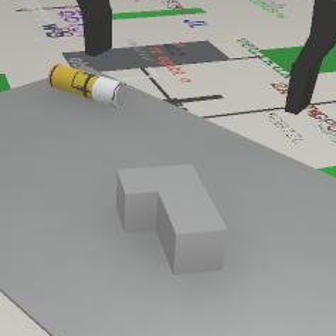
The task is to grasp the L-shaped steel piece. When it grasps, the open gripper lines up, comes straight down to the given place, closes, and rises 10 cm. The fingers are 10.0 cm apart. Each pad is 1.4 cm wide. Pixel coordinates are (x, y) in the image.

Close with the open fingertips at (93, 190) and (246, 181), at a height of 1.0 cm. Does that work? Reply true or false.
false
